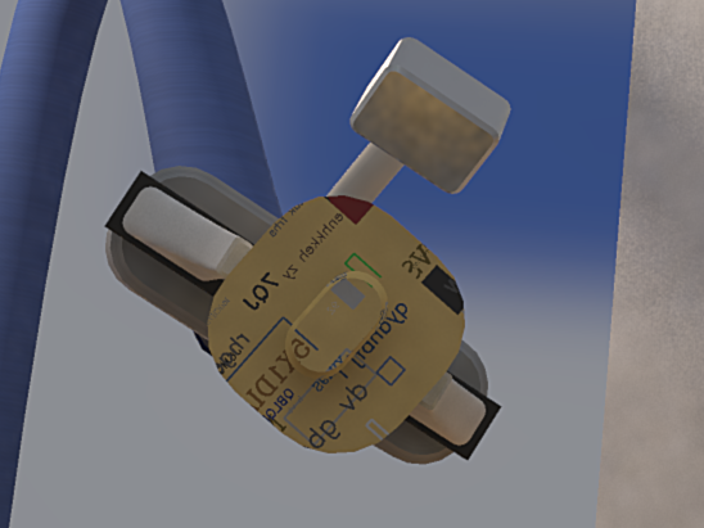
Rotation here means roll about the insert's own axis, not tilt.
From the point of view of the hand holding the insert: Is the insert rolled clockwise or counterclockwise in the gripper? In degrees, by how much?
8 deg counterclockwise
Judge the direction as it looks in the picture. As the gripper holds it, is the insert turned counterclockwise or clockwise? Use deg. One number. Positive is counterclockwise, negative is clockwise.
-8
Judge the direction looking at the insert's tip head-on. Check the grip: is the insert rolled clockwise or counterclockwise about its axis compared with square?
clockwise
